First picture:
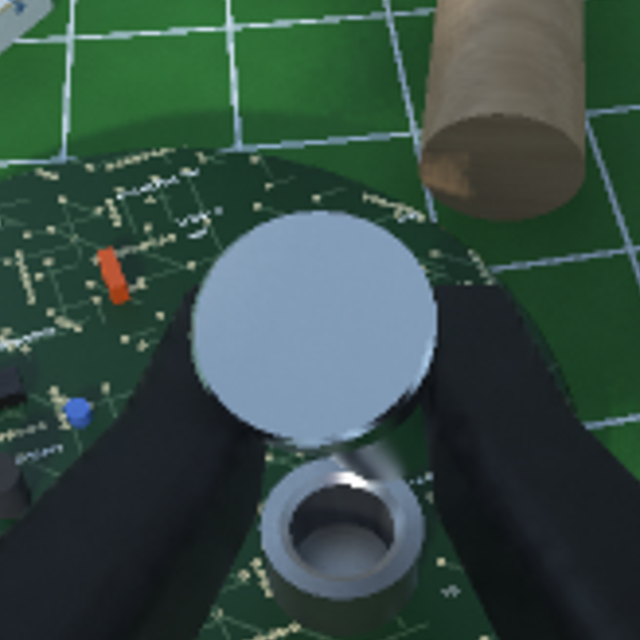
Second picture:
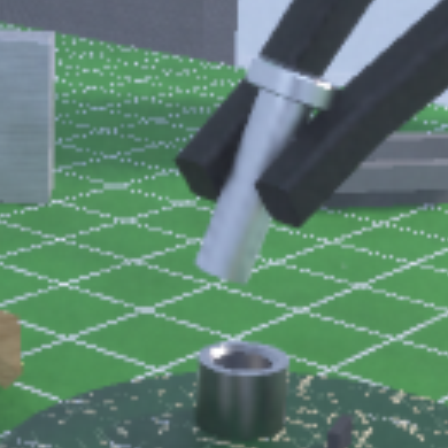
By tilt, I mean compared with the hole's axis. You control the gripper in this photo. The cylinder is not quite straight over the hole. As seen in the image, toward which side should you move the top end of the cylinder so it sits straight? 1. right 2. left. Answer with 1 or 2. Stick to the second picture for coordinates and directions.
2

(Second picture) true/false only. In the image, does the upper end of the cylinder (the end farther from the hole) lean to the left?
false

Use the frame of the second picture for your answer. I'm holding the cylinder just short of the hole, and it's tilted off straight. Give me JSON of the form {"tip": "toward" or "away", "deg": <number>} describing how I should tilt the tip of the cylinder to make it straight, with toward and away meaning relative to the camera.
{"tip": "away", "deg": 6}

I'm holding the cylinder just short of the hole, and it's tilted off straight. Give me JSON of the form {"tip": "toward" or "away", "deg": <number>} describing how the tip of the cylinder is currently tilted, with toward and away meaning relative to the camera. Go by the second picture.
{"tip": "toward", "deg": 6}

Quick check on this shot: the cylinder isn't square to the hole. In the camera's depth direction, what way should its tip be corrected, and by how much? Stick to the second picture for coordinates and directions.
Away from the camera, 6°

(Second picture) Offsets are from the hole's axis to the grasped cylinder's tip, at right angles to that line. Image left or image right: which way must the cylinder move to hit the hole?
Image right
